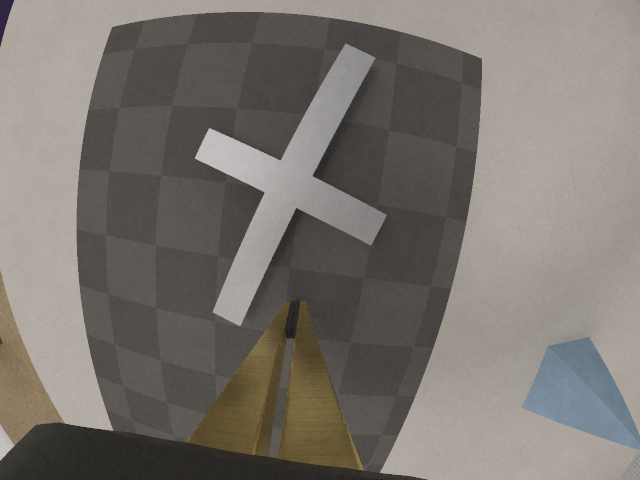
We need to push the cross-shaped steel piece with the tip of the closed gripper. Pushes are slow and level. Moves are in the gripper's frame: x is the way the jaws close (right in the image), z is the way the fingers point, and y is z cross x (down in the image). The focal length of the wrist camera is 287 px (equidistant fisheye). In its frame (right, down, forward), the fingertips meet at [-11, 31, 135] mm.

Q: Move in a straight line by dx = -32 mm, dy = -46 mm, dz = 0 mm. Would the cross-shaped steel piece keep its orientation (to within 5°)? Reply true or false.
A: false
